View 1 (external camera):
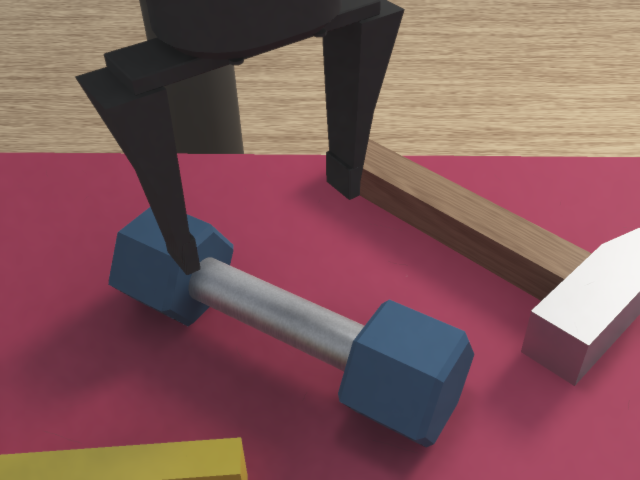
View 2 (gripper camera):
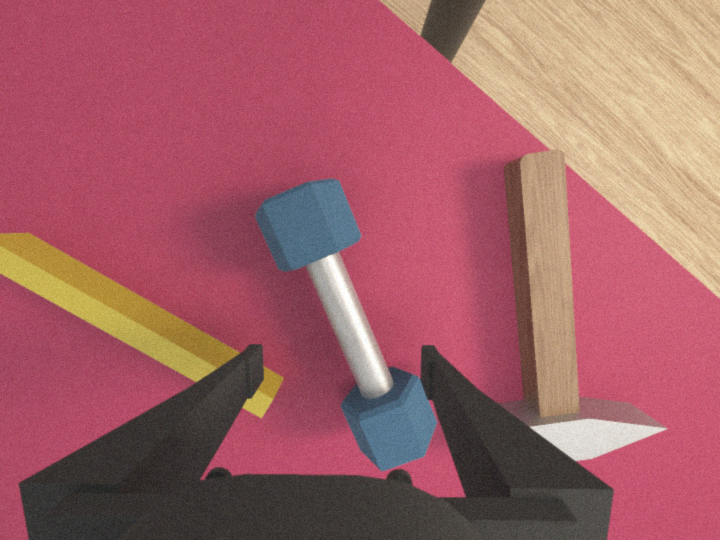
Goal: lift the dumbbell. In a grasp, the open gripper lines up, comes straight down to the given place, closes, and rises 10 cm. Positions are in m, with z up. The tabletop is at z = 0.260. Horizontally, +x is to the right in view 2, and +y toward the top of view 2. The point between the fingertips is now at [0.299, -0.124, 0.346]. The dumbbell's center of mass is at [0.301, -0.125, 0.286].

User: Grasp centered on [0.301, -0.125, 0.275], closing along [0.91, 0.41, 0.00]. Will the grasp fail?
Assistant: No
